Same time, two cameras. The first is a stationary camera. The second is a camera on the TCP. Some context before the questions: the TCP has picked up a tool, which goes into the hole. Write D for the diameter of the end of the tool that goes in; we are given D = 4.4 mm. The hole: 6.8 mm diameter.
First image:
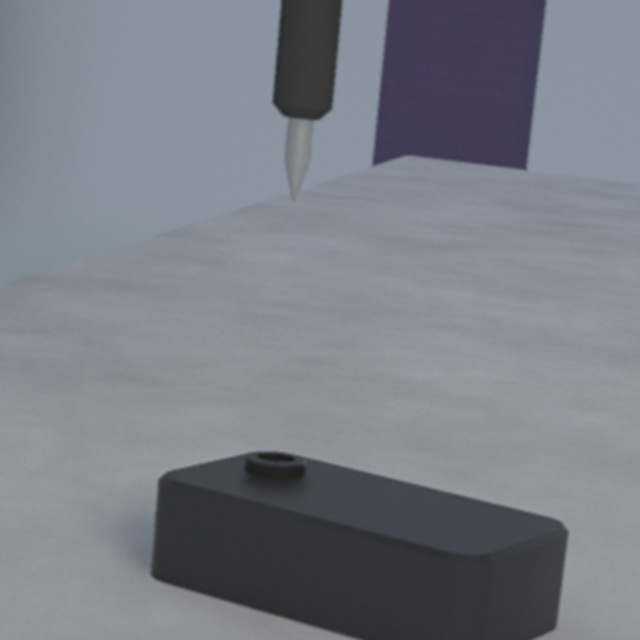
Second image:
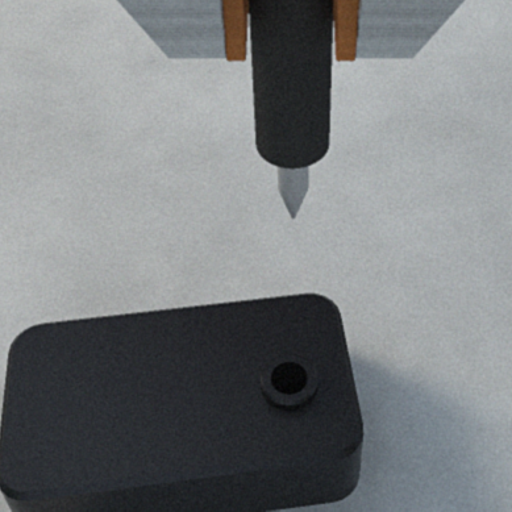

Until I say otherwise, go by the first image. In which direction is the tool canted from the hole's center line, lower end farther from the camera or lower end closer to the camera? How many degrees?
0 deg
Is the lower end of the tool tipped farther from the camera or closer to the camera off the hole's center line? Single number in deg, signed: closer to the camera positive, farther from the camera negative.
0
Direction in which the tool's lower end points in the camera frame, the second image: [0.01, 0.72, 0.70]
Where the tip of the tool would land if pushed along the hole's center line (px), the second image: (295, 376)
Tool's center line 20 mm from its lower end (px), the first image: (304, 79)
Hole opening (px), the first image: (276, 457)
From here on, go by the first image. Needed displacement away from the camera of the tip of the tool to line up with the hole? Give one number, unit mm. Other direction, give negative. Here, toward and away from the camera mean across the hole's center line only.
-0.6
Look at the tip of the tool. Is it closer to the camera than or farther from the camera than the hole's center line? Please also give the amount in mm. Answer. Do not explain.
0.6 mm farther
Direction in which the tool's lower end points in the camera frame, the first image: [-0.11, 0.97, 0.23]
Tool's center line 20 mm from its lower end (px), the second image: (292, 118)
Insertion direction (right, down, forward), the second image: [0.01, 0.72, 0.69]
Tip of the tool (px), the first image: (293, 200)
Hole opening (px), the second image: (289, 377)
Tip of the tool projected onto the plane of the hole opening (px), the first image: (270, 456)
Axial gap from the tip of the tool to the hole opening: 44.3 mm
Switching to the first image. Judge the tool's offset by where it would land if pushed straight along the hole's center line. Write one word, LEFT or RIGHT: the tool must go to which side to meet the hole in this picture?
RIGHT
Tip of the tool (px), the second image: (293, 217)
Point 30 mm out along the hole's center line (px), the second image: (286, 277)
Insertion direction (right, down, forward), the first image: [-0.11, 0.97, 0.23]
